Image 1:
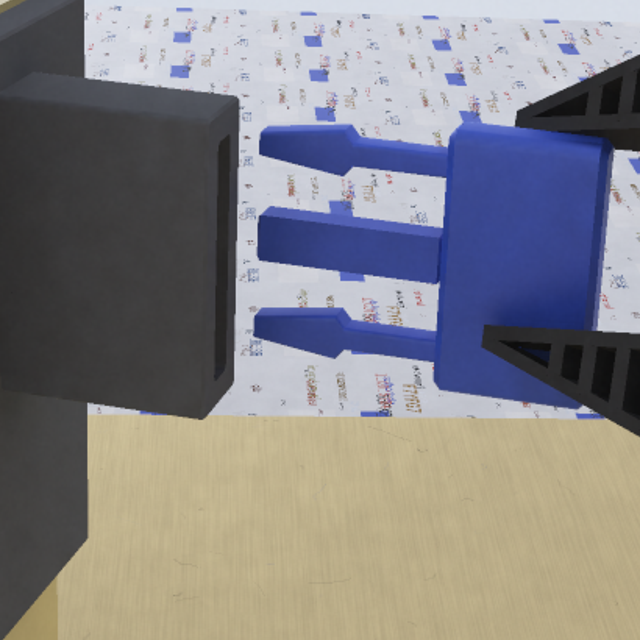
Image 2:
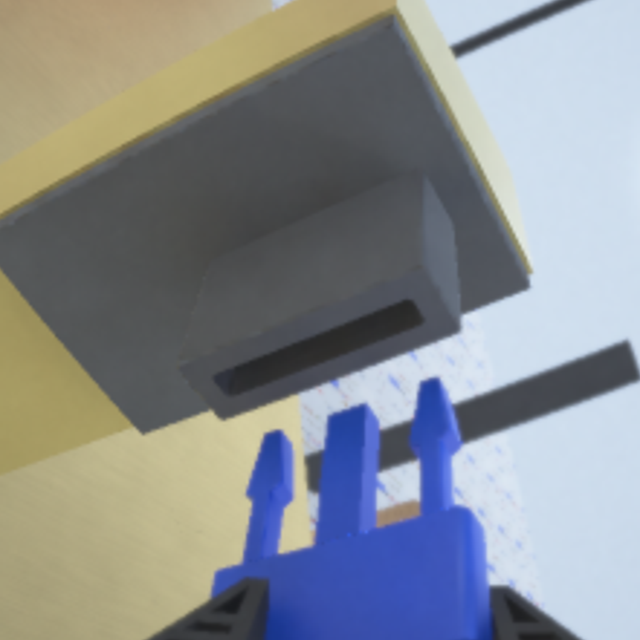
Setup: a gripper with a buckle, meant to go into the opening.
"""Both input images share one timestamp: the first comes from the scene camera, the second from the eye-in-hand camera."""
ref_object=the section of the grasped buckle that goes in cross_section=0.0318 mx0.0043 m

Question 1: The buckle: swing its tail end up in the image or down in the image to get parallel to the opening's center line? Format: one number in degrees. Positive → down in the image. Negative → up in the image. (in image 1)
0
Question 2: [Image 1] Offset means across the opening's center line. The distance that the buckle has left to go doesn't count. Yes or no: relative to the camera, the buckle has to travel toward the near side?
Yes
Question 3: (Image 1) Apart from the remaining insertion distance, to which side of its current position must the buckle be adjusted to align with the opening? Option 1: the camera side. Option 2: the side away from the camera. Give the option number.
1
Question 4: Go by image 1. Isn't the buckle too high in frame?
Yes
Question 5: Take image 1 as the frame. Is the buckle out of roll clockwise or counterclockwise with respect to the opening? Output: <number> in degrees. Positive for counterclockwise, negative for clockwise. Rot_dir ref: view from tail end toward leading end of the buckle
-1
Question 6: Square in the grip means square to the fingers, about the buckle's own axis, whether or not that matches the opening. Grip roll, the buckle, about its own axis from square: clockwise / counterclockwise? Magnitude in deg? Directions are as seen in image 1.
Counterclockwise, 27 degrees
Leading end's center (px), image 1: (261, 232)
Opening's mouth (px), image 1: (222, 259)
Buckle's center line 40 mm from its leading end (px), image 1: (557, 271)
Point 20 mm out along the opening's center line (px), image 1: (374, 279)
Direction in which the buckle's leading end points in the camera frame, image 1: [-0.97, -0.13, 0.19]
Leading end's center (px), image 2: (353, 415)
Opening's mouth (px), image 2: (314, 351)
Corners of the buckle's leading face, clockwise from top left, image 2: (262, 434), (438, 375), (450, 395), (276, 452)
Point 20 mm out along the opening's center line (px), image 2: (300, 453)
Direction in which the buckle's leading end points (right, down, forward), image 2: [0.04, -0.55, 0.83]
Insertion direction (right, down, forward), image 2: [0.04, -0.55, 0.83]
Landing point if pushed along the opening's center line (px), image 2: (354, 409)
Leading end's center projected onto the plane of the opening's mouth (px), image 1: (251, 231)
